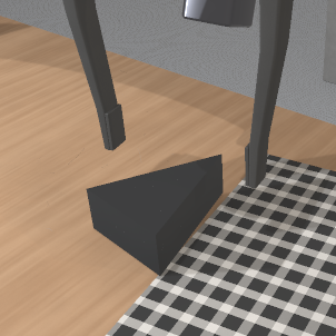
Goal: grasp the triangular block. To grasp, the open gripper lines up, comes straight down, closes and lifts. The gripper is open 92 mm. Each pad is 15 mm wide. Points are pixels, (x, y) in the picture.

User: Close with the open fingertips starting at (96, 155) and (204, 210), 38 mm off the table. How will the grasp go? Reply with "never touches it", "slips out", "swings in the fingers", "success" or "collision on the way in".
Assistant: never touches it
